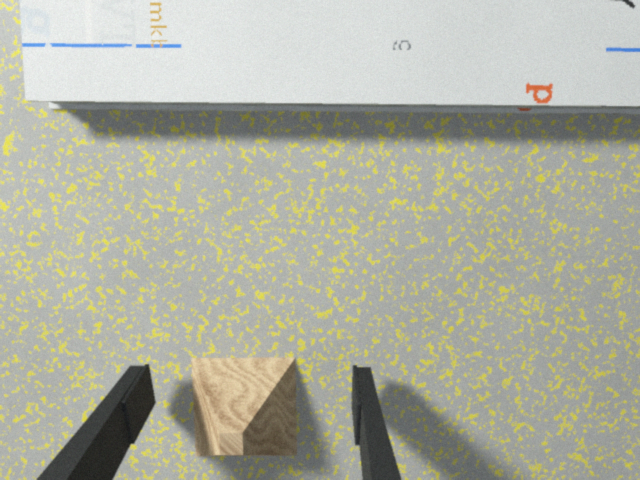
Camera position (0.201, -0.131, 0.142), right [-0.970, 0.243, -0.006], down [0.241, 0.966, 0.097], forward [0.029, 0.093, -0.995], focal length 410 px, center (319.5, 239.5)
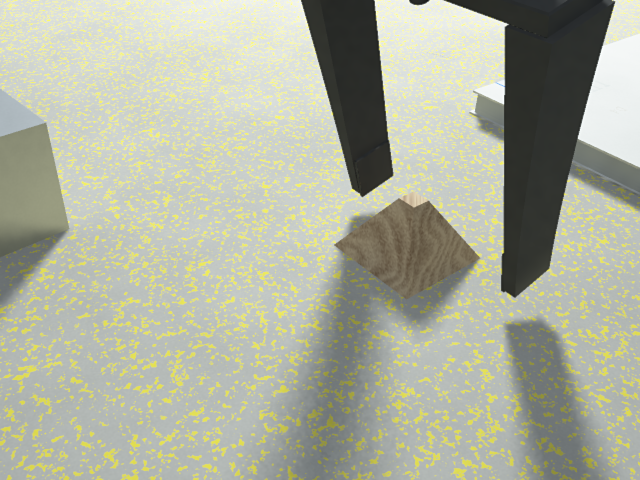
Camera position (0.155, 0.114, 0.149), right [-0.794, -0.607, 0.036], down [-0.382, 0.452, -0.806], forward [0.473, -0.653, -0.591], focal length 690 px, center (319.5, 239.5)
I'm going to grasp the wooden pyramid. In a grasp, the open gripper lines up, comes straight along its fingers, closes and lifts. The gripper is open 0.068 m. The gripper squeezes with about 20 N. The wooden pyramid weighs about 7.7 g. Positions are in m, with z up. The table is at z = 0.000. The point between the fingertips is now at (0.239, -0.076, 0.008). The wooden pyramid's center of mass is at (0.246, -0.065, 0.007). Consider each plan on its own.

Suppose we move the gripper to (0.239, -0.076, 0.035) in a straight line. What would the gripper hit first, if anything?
Nothing

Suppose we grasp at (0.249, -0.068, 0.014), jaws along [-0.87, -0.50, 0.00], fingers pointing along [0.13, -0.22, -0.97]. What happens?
It slips out of the fingers as they lift.
